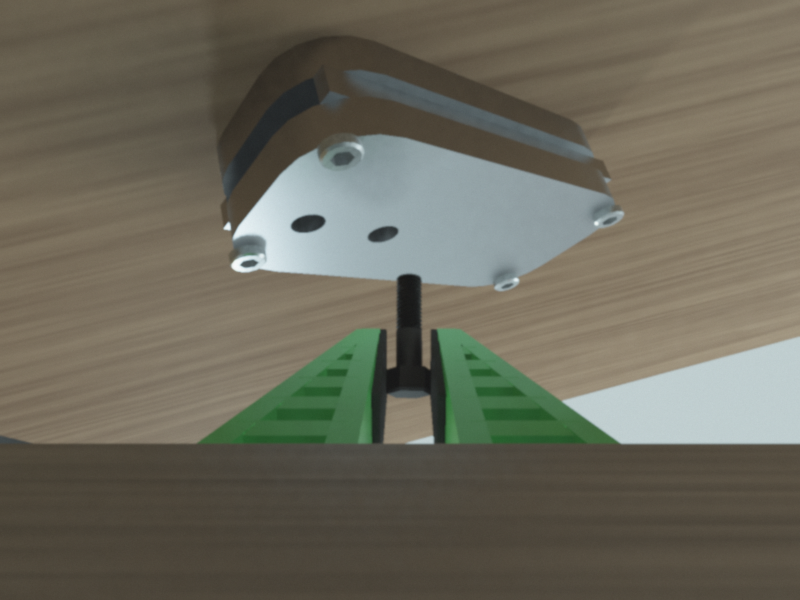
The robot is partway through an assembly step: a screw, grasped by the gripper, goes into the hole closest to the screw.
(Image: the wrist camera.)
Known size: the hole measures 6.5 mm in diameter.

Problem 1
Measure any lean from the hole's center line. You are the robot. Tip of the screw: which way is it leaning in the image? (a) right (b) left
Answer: a

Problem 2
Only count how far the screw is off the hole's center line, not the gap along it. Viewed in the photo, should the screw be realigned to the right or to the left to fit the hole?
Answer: Left
